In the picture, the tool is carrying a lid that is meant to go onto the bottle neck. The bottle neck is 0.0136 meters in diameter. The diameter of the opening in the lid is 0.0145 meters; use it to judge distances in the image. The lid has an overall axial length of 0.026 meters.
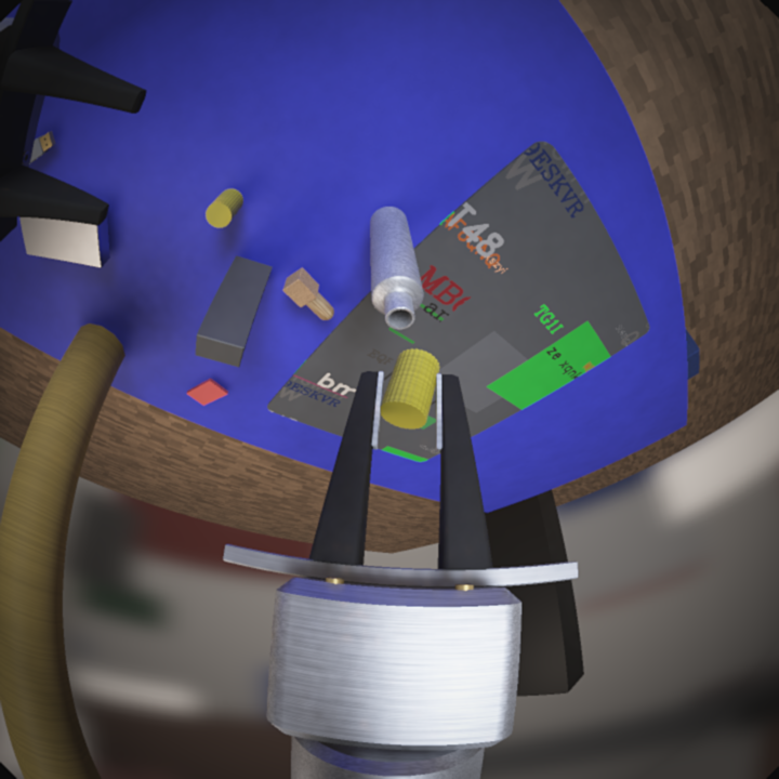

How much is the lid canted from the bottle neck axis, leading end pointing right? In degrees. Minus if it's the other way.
19
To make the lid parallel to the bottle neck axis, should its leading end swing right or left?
Left
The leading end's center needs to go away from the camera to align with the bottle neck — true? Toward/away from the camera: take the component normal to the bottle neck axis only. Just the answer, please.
No
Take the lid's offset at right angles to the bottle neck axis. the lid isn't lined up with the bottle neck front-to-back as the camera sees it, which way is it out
back, away from the camera
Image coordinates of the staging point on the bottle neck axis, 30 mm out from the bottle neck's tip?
x=405, y=368
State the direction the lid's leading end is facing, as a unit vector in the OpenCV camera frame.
[0.27, -0.78, 0.56]
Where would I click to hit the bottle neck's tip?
x=400, y=319
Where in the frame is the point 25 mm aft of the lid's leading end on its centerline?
x=403, y=414
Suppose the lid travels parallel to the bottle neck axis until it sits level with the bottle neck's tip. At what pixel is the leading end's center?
x=412, y=322
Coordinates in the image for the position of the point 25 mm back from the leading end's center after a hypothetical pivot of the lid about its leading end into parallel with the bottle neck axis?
x=425, y=415
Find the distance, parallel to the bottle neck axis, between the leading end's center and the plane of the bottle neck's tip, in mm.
26 mm
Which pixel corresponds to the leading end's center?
x=418, y=364
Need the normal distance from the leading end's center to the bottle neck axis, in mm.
6 mm
